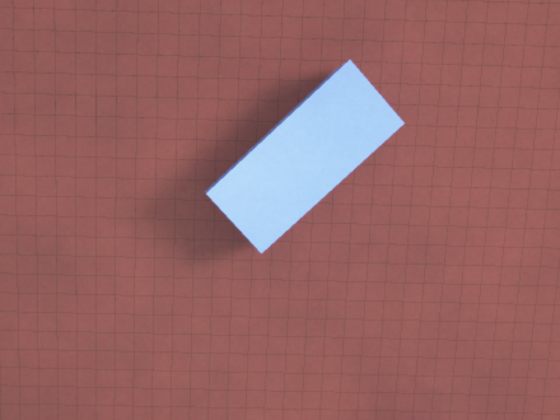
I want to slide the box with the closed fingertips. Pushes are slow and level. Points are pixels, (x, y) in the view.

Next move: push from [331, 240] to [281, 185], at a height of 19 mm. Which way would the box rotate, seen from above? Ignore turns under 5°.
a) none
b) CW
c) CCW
b
